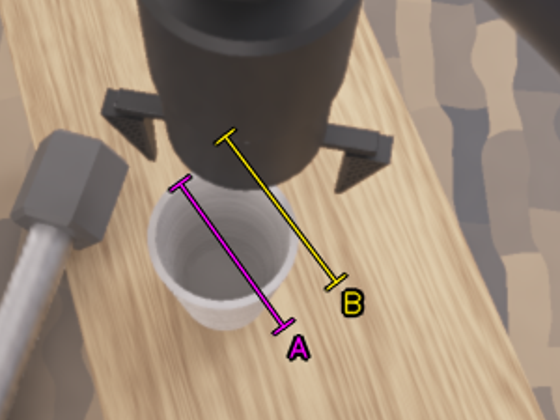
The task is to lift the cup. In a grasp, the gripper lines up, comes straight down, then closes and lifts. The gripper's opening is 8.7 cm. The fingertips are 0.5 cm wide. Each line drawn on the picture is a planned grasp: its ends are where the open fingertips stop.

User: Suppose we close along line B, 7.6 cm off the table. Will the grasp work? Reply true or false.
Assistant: false
